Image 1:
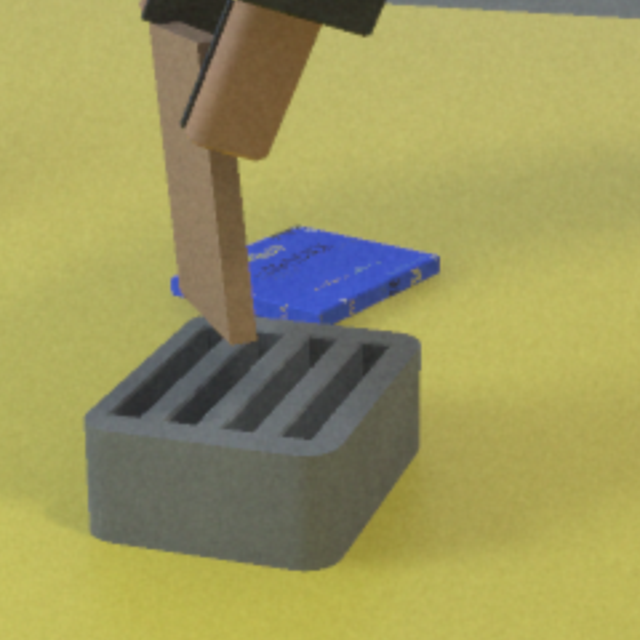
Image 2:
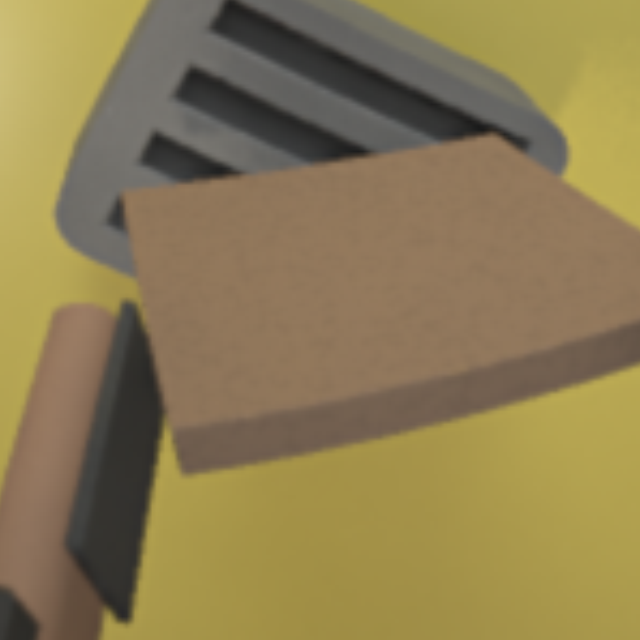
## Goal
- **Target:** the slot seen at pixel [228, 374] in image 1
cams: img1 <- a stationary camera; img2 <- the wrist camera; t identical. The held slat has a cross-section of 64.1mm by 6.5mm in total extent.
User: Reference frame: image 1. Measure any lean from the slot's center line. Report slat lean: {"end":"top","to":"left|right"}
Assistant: {"end":"top","to":"left"}
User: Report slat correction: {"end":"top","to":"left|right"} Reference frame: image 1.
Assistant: {"end":"top","to":"right"}
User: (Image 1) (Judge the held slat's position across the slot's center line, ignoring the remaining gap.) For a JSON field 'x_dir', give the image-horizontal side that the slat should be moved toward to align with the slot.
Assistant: right
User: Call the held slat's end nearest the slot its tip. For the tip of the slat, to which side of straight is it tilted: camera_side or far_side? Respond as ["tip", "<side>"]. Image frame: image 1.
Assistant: ["tip", "camera_side"]
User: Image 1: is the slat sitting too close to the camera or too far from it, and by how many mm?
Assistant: too close to the camera, 7 mm
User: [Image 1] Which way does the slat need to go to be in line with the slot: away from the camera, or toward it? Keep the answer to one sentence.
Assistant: It needs to go away from the camera.
